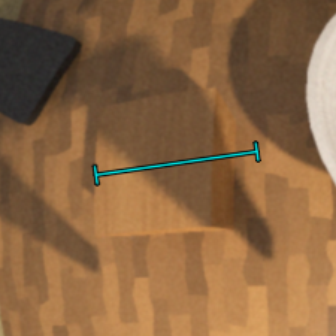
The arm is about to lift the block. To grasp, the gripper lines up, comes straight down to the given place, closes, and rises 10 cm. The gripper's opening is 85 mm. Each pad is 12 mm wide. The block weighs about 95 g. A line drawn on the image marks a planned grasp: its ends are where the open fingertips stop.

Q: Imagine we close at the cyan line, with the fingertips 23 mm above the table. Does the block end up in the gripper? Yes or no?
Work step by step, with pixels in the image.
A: Open fingertips: [96, 175] and [256, 151]
Way in: clear.
The fingers overlap it by 23 mm from their tips.
Width at the pads: 55 mm
Once gripped, the pads press on it head-on.
Weight: about 95 g
Center of mass: [169, 169], 5 mm horizontally from the middle of where it's gripped
The pads can hold that.
Answer: Yes
